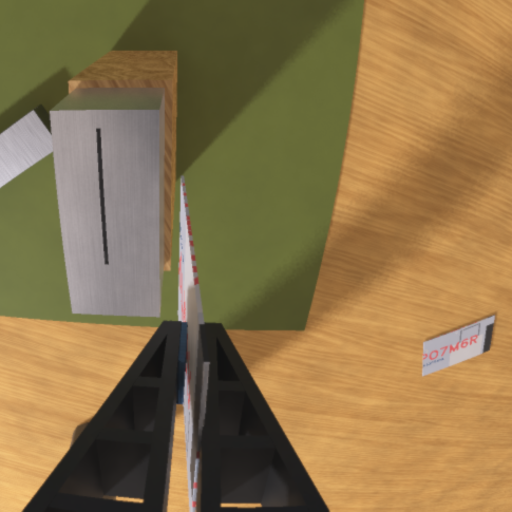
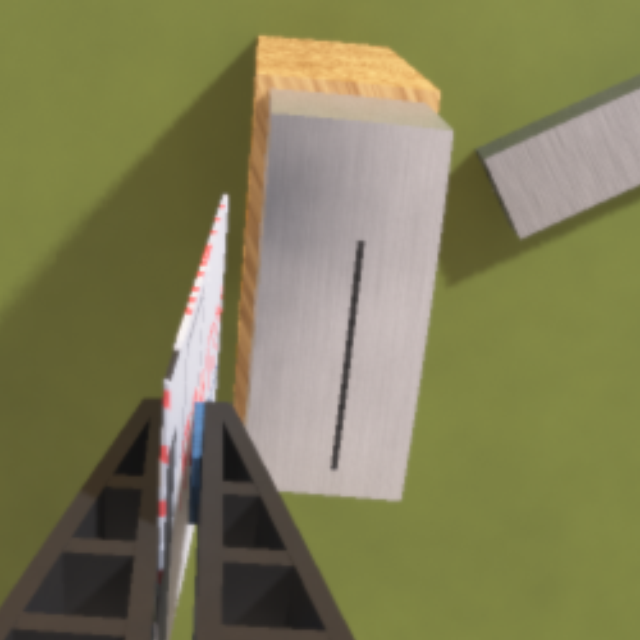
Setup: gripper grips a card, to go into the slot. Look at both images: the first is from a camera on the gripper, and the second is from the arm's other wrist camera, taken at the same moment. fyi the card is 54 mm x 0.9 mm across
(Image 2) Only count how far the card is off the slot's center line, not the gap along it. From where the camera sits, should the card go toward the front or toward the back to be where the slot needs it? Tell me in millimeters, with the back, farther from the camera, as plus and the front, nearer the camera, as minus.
+15.2 mm
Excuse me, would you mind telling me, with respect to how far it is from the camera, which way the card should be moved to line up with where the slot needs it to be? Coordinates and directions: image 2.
Farther from the camera
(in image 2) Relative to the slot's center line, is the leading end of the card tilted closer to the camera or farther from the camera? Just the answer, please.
closer
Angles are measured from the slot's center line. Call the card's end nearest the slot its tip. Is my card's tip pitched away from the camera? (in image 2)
No.
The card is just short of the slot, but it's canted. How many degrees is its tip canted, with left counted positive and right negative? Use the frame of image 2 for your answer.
-3°
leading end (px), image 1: x=180, y=249
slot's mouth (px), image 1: x=102, y=201
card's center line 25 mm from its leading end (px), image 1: x=184, y=290
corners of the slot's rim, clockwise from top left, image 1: x=96, y=130, x=100, y=130, x=108, y=263, x=104, y=262
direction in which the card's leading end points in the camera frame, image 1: [-0.03, -0.43, 0.90]
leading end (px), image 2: x=218, y=321
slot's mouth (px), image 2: x=347, y=360
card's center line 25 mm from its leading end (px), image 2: x=205, y=372
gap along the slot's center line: 13.6 mm
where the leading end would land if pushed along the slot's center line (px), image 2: x=220, y=300
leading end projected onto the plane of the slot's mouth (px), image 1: x=181, y=230
